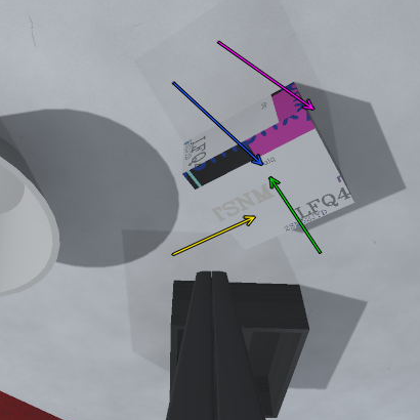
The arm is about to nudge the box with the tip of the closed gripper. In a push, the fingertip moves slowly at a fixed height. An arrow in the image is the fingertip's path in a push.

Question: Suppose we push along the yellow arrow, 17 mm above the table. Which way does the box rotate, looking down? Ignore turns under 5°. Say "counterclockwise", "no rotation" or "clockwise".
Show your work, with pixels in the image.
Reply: The push goes from (173, 254) to (253, 217).
In the image, it goes mostly right.
The center of mass is at (267, 172). Projected to the push's height, it's at (268, 176).
The push's line passes below the center of mass.
Pushing right, below the center of mass, turns it counterclockwise.
Answer: counterclockwise
